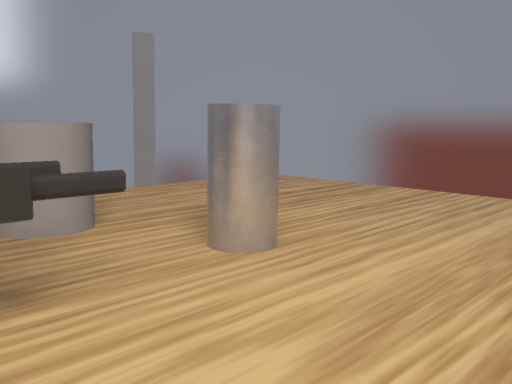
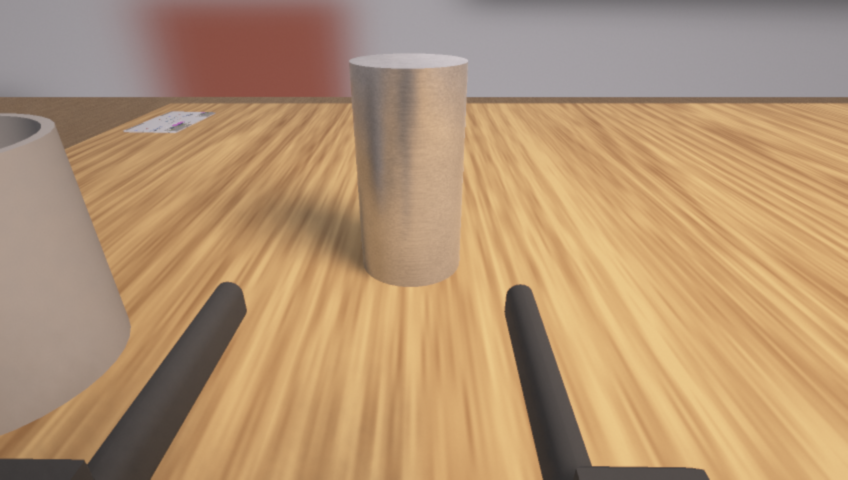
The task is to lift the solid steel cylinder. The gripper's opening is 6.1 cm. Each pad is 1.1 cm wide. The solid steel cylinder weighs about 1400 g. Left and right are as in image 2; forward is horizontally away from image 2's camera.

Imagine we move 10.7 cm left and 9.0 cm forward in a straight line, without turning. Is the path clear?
No.
